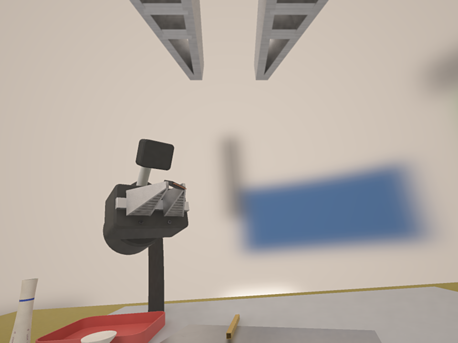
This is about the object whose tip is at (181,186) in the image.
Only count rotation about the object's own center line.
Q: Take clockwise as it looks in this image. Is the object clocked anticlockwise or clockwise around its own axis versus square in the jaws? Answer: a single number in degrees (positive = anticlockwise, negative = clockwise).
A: -18
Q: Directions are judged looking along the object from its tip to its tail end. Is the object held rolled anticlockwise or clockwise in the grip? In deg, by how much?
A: clockwise, 18°
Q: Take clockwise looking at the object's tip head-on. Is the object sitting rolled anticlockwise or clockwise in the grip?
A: clockwise
